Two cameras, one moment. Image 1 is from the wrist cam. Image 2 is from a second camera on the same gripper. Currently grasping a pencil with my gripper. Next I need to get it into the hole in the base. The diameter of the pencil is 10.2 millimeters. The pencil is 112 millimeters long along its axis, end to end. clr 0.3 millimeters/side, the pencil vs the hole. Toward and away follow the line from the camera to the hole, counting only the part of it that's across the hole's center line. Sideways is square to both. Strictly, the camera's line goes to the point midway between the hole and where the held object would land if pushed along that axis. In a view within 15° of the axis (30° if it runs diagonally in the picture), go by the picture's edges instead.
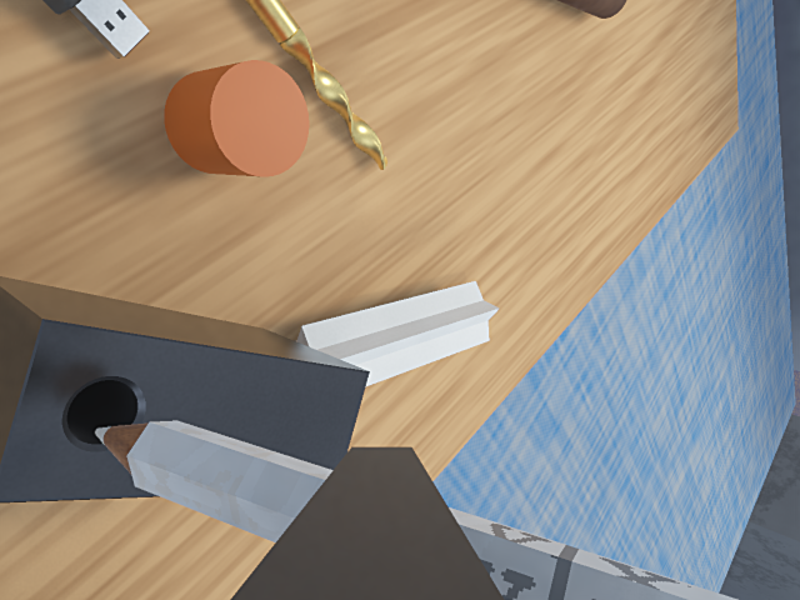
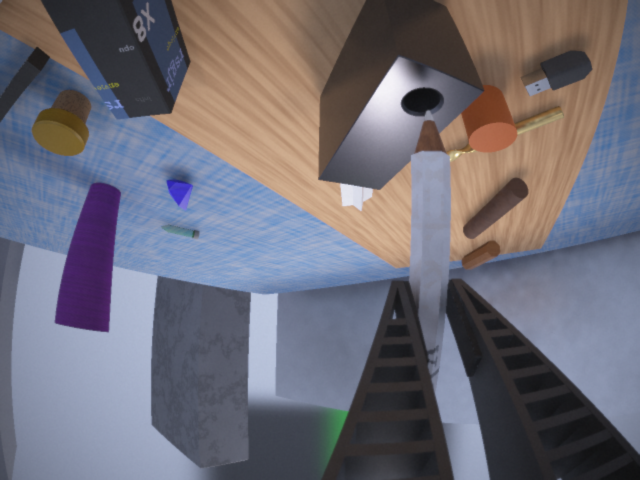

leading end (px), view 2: (428, 111)
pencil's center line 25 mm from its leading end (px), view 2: (431, 205)
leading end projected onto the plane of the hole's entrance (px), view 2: (424, 95)
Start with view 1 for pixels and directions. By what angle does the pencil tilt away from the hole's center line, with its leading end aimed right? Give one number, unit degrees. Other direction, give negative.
-19.7
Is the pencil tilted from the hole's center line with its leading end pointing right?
no
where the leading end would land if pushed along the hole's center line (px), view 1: (86, 419)
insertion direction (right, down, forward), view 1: [-0.69, -0.18, 0.70]
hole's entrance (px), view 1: (105, 414)
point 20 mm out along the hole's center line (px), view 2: (434, 161)
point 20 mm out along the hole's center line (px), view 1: (155, 460)
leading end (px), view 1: (98, 431)
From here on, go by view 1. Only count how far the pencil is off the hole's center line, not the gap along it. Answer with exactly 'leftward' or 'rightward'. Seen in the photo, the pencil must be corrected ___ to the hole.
rightward
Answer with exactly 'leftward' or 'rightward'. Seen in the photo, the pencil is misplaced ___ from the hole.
leftward
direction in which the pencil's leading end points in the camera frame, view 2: [0.02, -1.00, -0.04]
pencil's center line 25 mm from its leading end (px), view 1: (225, 477)
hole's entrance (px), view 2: (422, 102)
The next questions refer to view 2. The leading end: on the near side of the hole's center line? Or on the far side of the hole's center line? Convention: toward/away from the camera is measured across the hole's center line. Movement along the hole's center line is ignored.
near side
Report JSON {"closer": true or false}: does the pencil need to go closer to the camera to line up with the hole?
{"closer": false}
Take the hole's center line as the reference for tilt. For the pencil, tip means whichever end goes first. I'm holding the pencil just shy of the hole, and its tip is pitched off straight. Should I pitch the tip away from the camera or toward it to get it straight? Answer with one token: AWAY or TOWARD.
AWAY
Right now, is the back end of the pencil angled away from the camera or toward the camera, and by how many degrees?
Away from the camera, 18.0 degrees
